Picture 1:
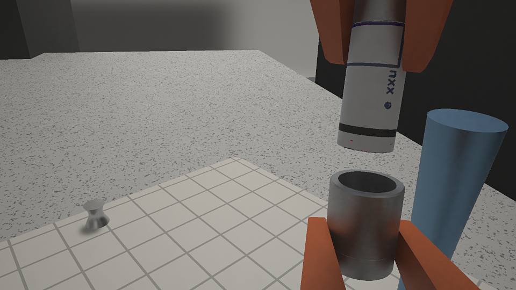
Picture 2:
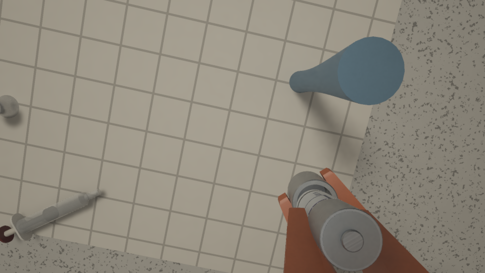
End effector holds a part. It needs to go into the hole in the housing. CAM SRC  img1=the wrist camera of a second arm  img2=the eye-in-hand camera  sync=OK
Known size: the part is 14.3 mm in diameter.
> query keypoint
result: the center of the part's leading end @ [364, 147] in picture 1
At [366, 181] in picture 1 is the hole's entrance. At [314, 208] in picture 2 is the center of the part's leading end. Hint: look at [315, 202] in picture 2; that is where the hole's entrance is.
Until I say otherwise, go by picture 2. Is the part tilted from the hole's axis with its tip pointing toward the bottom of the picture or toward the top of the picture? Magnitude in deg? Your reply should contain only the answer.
down, 7°
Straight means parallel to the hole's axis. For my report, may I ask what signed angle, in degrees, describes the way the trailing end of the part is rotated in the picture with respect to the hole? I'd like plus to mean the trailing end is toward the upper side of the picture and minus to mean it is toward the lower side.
+7°
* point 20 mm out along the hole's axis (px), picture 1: [375, 107]
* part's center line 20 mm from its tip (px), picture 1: [375, 70]
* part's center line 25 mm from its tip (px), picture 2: [328, 219]
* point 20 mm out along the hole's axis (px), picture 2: [324, 216]
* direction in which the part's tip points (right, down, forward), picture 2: [0.06, 0.08, 0.99]
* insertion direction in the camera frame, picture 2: [0.07, -0.03, 1.00]
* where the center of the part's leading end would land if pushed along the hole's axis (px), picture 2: [311, 202]
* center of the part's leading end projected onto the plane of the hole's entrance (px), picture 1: [360, 179]
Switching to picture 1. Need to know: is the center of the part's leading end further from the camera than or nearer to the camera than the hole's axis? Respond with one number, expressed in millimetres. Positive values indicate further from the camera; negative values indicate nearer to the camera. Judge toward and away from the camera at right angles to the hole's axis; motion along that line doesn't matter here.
+0.4
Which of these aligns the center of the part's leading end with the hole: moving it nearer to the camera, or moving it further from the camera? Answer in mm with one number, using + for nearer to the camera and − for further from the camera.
+0.4
